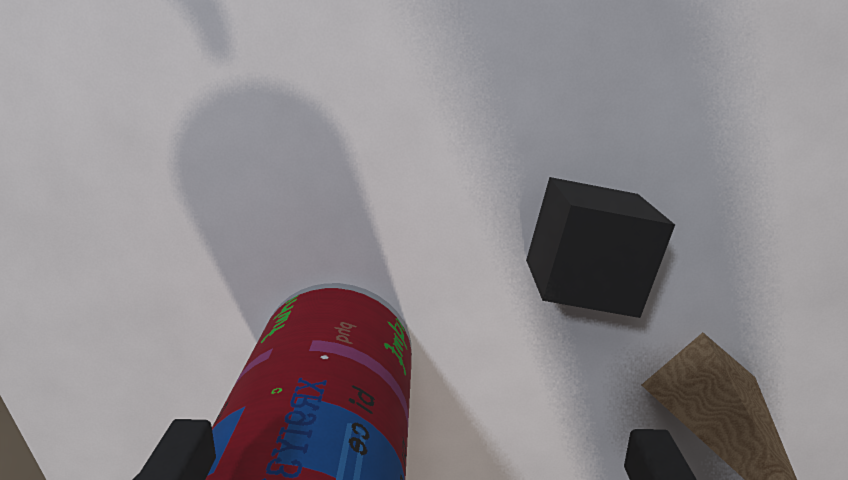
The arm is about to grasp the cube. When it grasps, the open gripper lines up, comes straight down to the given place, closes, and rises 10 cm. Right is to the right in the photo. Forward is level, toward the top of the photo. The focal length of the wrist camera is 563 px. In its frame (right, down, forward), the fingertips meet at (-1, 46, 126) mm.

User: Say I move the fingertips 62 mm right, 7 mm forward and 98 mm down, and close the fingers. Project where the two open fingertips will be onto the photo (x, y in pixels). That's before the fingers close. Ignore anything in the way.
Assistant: (466, 247) and (709, 252)

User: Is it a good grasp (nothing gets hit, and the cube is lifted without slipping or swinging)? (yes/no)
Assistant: yes

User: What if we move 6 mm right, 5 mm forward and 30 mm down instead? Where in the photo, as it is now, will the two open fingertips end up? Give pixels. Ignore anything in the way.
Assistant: (275, 348) and (616, 356)
